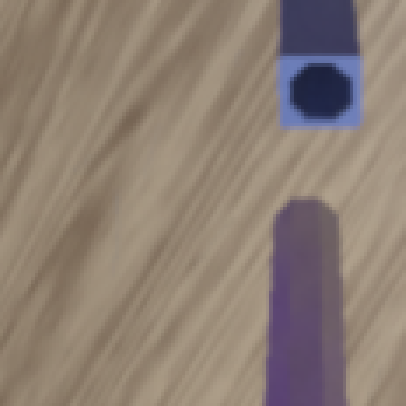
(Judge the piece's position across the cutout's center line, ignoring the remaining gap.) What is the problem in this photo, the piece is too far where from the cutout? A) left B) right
A
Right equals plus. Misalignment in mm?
-2.5 mm
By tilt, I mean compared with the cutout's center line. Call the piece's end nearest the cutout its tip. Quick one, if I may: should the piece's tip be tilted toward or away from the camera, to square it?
Toward
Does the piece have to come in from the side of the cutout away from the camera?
No
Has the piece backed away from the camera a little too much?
No
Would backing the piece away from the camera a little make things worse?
No
